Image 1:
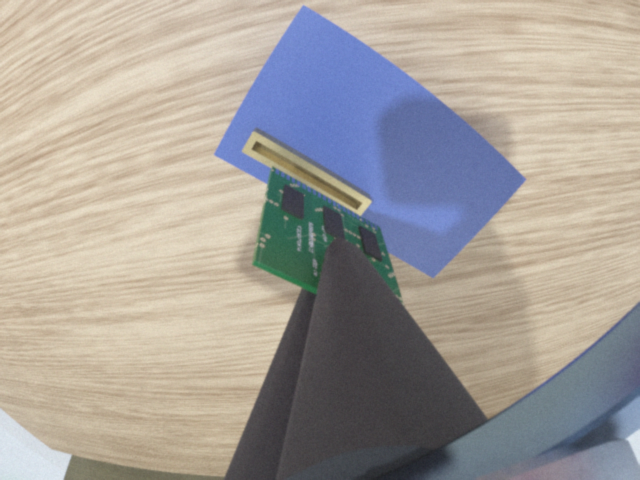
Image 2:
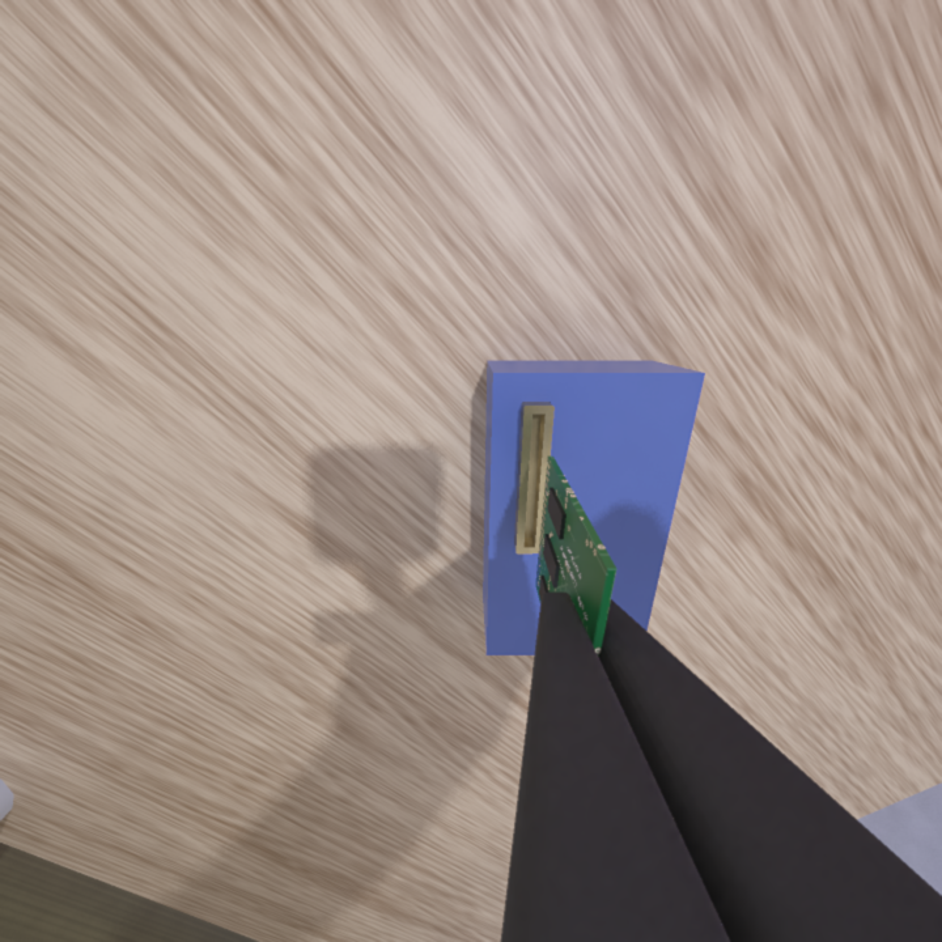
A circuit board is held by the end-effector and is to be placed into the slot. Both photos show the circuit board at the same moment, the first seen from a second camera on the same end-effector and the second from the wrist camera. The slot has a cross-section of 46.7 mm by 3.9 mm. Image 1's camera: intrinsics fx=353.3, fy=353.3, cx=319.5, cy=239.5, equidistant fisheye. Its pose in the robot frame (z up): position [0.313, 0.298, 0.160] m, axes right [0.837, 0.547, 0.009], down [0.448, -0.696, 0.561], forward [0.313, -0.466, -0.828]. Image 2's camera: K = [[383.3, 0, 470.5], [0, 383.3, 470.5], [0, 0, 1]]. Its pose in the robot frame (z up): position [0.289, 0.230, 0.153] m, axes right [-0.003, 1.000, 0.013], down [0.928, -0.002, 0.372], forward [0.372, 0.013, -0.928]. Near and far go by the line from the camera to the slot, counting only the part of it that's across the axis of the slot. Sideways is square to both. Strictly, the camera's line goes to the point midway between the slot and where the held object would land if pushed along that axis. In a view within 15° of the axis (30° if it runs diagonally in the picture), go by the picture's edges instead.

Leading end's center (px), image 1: [328, 199]
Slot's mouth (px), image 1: [308, 176]
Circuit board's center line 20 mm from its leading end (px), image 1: [332, 232]
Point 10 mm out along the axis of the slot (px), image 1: [308, 188]
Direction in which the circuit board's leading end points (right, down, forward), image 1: [-0.04, -0.58, 0.82]
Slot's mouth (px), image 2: [533, 485]
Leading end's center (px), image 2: [543, 525]
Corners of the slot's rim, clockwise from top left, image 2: [532, 414], [545, 414], [535, 547], [523, 547]
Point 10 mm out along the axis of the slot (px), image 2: [539, 499]
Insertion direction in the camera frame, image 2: [-0.01, -0.37, 0.93]
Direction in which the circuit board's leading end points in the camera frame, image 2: [-0.01, -0.41, 0.91]
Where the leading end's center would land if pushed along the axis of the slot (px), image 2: [536, 505]
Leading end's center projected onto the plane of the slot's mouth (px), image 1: [327, 183]
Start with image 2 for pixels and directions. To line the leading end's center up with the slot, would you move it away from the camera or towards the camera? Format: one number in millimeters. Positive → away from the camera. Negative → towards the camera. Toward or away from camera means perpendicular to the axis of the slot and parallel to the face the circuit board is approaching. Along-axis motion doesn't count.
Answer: -7.2
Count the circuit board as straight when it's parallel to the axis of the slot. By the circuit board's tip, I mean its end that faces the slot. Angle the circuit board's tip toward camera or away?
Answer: away
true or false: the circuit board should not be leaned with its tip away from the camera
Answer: false
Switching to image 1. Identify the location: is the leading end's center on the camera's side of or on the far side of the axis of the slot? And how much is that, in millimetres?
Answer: Far side, 3.0 mm
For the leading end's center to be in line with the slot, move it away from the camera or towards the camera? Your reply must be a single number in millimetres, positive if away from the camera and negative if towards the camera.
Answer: -3.0
